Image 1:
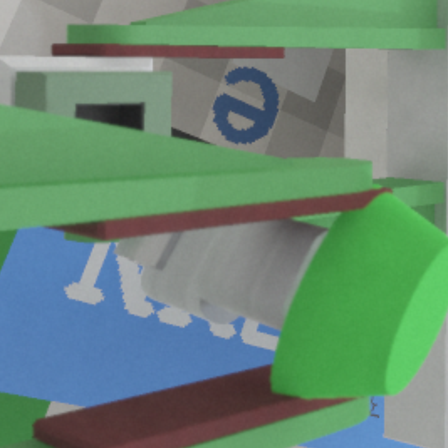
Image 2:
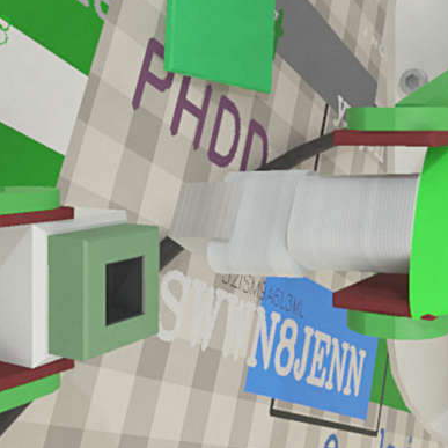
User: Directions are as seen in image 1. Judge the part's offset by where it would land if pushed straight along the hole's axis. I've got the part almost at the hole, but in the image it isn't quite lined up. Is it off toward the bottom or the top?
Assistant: bottom

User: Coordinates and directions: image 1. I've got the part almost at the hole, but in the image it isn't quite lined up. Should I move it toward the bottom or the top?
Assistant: top

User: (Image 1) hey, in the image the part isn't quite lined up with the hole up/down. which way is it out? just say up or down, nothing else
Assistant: down

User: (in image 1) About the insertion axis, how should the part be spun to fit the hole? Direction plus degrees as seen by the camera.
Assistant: CCW 30°

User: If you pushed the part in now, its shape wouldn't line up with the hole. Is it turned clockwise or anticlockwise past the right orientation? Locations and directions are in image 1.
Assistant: It's turned clockwise past it.

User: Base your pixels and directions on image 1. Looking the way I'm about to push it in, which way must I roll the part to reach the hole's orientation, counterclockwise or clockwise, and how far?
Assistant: Counterclockwise, 30°.

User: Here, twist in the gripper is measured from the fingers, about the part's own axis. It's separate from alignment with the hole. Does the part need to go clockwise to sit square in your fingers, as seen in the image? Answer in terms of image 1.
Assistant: No

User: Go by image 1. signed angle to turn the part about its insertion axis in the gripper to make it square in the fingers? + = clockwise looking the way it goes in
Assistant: -30°

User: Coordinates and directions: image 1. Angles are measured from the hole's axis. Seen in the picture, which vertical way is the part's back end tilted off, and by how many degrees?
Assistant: Down, 3°
